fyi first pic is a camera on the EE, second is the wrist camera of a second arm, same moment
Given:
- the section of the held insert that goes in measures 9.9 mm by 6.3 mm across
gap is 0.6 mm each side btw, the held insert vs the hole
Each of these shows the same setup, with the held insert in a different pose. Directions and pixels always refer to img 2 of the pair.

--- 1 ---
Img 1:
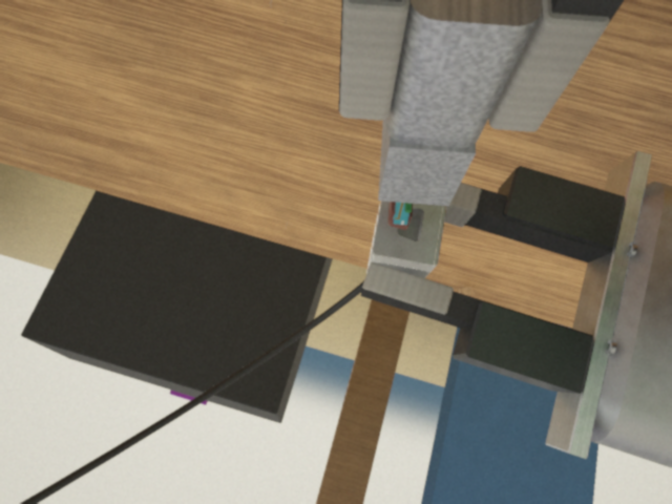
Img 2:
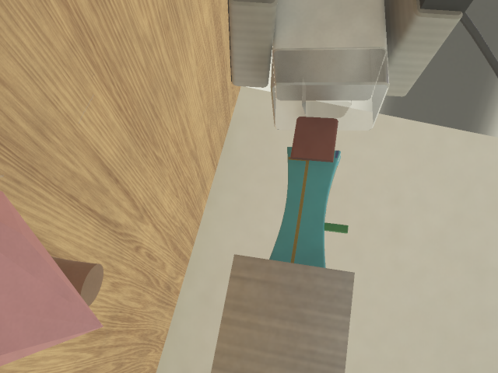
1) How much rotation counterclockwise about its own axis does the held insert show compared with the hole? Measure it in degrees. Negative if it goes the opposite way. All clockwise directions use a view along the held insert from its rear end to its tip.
6
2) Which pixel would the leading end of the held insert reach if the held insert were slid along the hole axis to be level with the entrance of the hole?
(318, 119)
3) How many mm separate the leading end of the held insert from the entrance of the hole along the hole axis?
1.2 mm

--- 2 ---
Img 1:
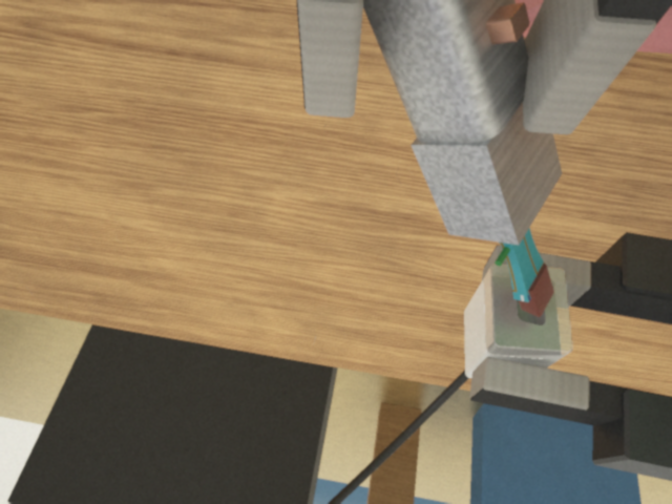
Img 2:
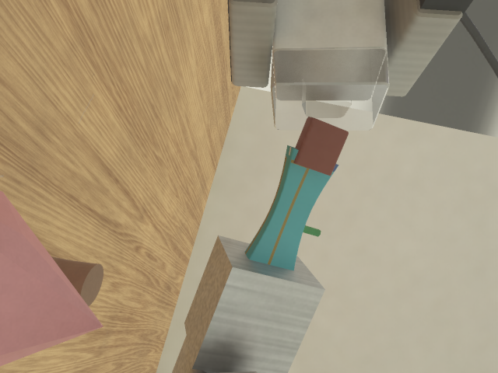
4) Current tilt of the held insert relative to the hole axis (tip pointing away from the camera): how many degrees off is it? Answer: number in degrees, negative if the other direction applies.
-26
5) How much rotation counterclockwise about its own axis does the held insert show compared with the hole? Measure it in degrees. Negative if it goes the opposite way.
-28
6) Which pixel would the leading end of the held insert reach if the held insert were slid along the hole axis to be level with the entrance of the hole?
(326, 108)
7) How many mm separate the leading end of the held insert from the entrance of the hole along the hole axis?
3.8 mm

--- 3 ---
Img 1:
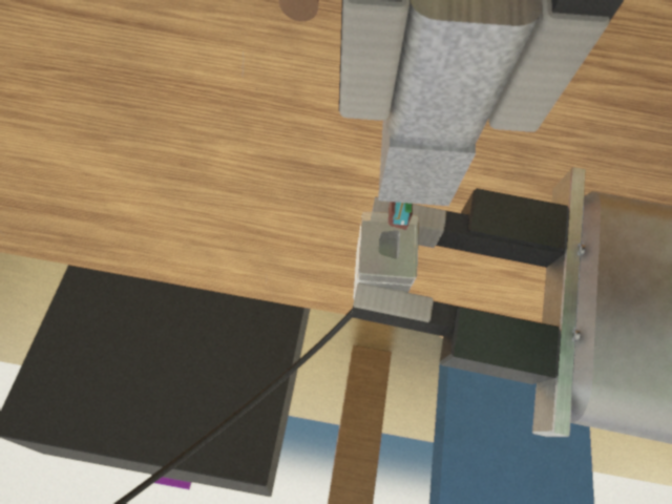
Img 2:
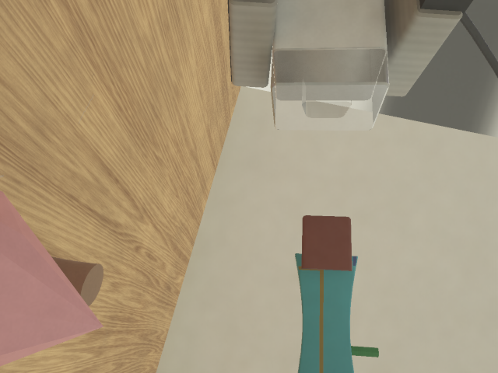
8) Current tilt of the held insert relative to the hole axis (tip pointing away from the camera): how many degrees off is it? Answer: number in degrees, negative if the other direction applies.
0
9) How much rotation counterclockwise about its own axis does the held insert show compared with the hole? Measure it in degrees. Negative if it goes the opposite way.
0
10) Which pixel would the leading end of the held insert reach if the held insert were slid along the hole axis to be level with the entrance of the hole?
(325, 110)
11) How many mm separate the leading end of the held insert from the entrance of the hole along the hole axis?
26.5 mm

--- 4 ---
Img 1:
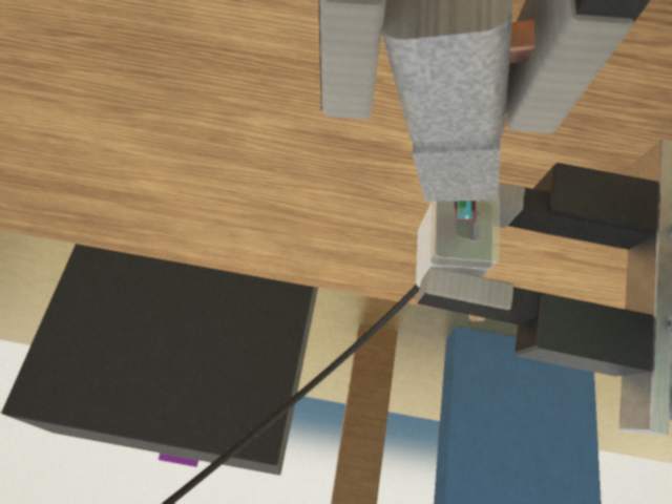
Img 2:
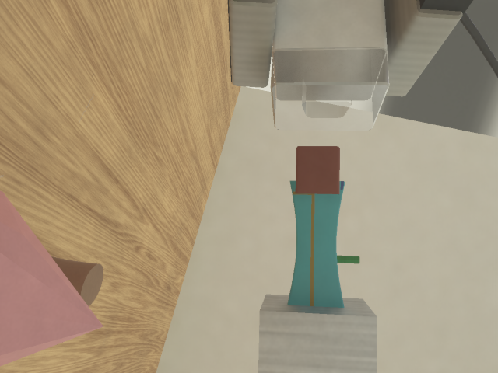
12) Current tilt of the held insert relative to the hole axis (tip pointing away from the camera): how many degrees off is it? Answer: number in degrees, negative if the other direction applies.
-15
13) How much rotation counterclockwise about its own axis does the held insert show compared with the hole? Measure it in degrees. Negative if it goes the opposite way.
0
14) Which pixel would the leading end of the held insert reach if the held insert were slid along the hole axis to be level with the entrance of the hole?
(317, 115)
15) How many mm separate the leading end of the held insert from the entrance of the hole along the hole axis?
8.6 mm

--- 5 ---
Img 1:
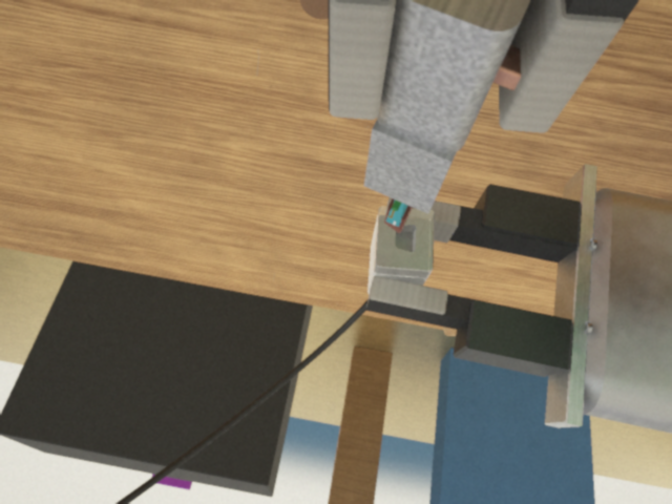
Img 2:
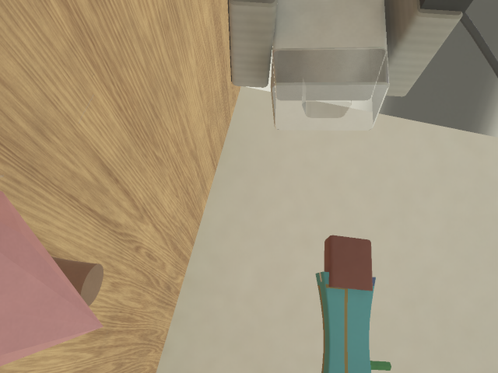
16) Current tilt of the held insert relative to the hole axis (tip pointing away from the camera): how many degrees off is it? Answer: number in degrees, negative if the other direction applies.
0
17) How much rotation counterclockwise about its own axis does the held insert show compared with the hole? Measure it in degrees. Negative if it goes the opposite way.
-21
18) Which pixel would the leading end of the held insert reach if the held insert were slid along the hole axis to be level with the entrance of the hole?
(343, 123)
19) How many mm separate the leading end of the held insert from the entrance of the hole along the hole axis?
29.4 mm
